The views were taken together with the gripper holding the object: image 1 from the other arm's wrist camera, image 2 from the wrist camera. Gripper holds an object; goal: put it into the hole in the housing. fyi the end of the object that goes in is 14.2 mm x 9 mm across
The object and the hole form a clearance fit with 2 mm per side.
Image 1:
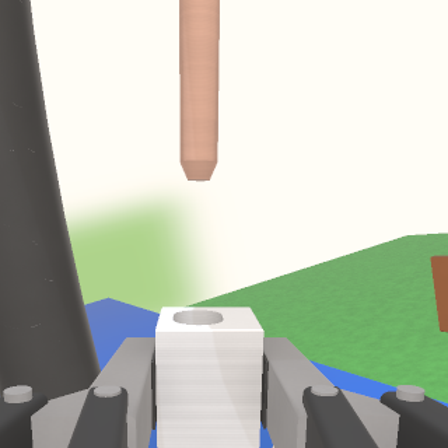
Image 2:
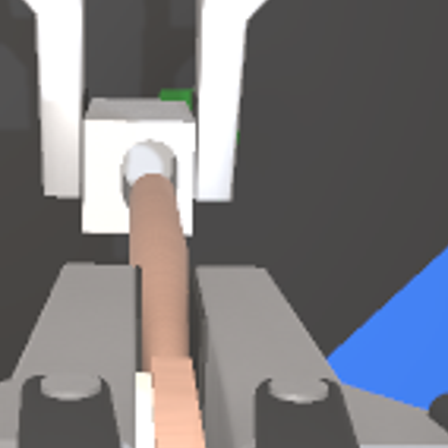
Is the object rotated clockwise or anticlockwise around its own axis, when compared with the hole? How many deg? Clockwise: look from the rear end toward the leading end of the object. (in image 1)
0°

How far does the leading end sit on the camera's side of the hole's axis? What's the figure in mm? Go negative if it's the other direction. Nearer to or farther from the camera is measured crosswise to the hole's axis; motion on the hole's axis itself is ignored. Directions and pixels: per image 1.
0.0

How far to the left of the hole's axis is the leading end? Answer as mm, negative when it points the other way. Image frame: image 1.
0.0
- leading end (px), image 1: (198, 180)
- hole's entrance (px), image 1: (197, 317)
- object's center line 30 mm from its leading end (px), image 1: (199, 43)
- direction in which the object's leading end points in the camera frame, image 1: [-0.01, 0.97, 0.25]
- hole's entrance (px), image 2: (149, 178)
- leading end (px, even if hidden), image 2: (152, 204)
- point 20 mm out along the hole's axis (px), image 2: (151, 193)
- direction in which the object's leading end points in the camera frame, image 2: [-0.05, -0.22, 0.97]
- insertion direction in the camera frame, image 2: [-0.05, -0.22, 0.97]
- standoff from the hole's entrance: 34.2 mm
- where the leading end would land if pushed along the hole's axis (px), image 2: (149, 178)
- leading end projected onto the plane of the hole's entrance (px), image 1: (197, 317)
